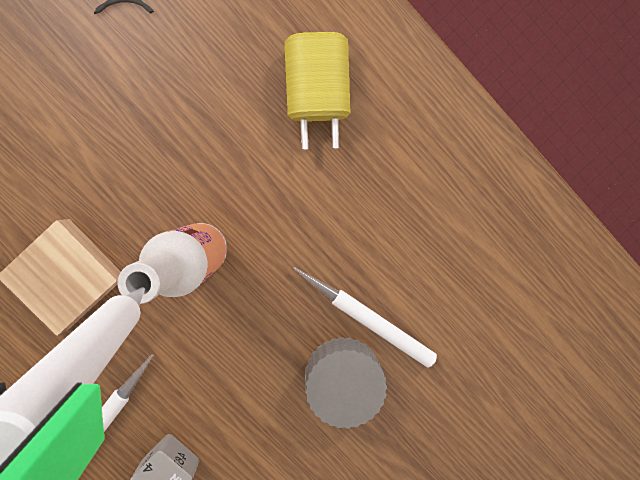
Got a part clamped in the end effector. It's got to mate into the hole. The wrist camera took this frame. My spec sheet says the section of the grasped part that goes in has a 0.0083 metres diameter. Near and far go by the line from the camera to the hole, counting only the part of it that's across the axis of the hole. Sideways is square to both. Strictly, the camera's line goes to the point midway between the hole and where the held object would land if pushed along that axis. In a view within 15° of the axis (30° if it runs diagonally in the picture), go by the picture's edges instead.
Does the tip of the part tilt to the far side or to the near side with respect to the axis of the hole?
Far side
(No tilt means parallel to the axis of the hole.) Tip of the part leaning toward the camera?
No
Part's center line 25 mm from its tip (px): [128, 305]
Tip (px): [142, 289]
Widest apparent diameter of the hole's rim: 26 px
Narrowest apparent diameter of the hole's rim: 24 px
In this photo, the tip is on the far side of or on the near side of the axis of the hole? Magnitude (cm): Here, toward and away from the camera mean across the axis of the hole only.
0.47 cm to the near side
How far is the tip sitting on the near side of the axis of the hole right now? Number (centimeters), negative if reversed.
0.47
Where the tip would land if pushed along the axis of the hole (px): [152, 283]
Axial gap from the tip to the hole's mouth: 1.16 cm
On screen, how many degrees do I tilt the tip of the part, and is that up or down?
4°, down
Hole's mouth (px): [138, 283]
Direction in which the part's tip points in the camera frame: [-0.18, -0.11, 0.98]
